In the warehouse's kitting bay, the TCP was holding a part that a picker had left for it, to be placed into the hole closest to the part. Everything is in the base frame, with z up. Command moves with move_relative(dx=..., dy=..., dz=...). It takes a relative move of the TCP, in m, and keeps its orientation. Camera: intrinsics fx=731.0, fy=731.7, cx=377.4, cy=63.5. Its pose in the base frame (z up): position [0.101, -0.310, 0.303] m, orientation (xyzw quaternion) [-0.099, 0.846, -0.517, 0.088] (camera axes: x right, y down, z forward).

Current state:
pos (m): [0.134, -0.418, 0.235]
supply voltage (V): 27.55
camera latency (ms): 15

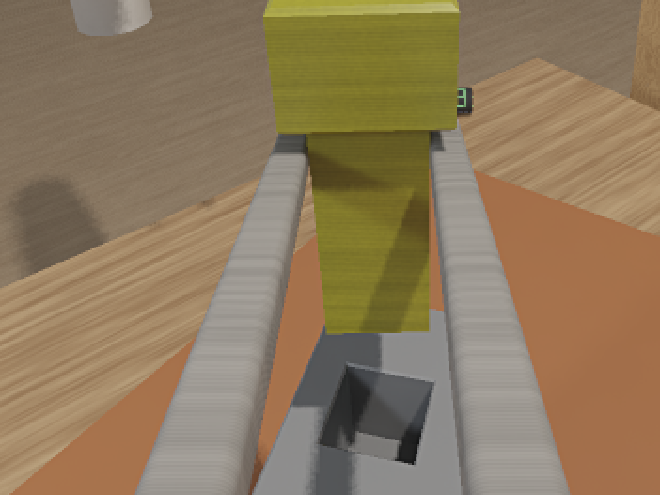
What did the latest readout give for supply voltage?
27.55 V
